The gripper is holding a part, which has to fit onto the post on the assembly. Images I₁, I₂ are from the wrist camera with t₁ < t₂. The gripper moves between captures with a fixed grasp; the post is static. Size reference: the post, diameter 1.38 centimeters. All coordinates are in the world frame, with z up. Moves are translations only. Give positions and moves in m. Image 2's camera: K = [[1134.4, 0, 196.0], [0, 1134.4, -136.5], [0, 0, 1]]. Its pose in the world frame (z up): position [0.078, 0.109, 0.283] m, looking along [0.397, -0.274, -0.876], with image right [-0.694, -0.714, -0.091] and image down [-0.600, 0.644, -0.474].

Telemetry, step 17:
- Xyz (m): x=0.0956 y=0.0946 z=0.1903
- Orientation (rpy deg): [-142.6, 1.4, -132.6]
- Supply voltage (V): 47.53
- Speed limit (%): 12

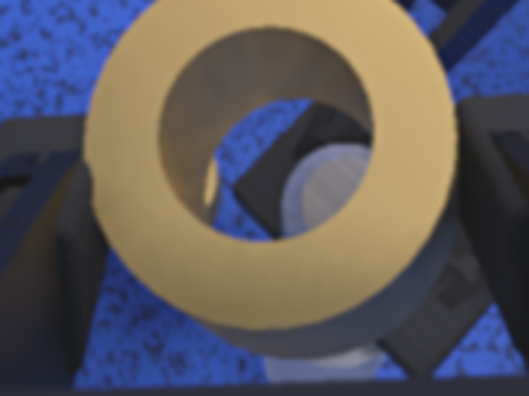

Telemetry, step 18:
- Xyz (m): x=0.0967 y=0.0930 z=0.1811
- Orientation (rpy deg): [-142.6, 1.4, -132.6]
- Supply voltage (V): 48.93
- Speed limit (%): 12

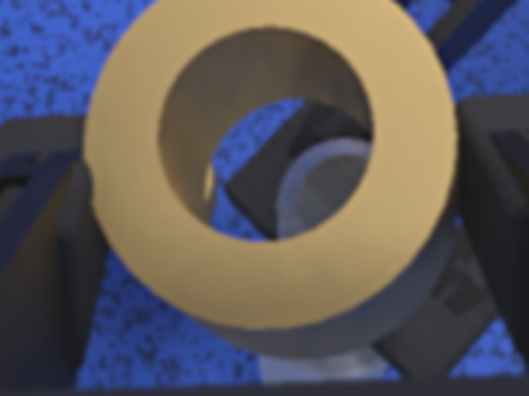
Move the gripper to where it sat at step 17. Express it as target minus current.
x=-0.0011 y=0.0016 z=0.0092
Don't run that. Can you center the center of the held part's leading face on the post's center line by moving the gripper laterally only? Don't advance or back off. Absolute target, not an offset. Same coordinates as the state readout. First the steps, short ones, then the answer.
Now at x=0.0967 y=0.0930 z=0.1811
Move by x=-0.0038 y=-0.0033 z=-0.0001
x: 0.0967 - 0.0038 = 0.0929
y: 0.0930 - 0.0033 = 0.0897
z: 0.1811 - 0.0001 = 0.1810
=> x=0.0929 y=0.0897 z=0.1810
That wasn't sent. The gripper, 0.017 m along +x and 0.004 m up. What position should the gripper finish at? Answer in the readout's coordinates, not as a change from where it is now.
x=0.1137 y=0.0930 z=0.1851
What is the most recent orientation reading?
[-142.6, 1.4, -132.6]
